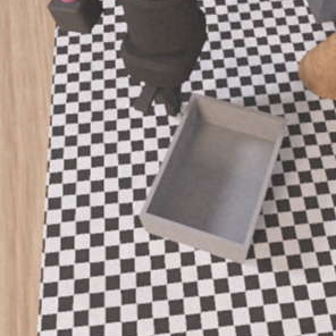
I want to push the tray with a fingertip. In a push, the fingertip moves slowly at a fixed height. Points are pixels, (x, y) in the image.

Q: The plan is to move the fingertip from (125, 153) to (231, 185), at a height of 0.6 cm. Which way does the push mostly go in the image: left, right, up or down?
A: right

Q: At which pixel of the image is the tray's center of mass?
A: (217, 177)

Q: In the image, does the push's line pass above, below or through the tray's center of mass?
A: Through it

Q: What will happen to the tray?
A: It slides along with almost no turn.
